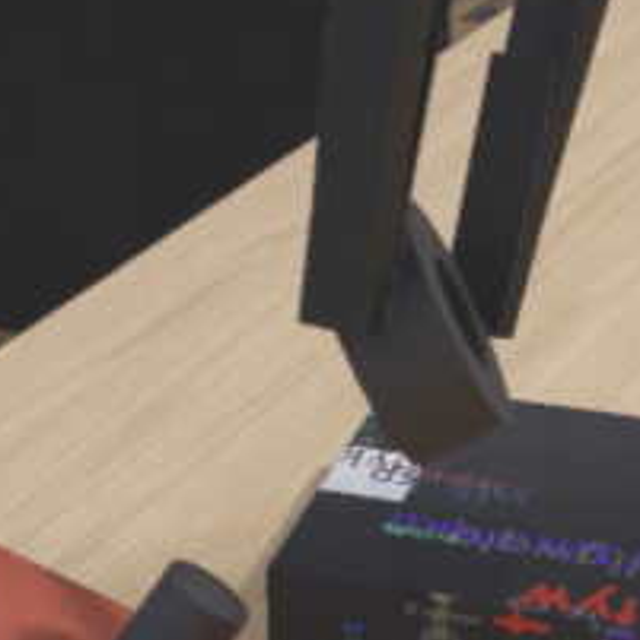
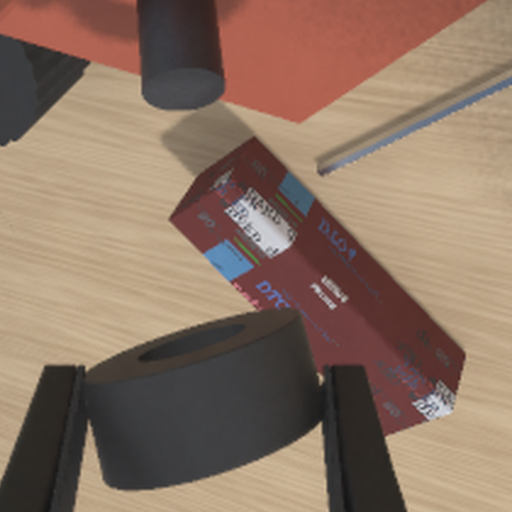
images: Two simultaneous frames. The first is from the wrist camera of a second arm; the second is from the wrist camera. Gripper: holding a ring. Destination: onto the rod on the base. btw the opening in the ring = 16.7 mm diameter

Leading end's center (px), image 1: (371, 358)
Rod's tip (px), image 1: (209, 591)
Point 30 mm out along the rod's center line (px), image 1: (324, 434)
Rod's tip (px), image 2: (183, 90)
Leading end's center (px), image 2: (191, 342)
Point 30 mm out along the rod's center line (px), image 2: (198, 255)
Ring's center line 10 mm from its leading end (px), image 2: (209, 412)
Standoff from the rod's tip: 43.2 mm
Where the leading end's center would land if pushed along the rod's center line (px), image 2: (172, 90)
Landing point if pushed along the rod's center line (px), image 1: (201, 590)

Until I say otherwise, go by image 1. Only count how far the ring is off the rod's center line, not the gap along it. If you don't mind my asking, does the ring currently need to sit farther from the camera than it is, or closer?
farther

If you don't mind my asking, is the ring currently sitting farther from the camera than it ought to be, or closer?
closer

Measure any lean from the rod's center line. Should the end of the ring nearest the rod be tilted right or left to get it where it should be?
right

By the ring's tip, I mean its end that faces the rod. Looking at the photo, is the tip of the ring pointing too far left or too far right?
It's pointing too far left.

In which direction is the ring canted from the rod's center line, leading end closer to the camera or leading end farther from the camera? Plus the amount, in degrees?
0 degrees

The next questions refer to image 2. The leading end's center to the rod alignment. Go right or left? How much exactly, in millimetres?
Right, 2.1 mm
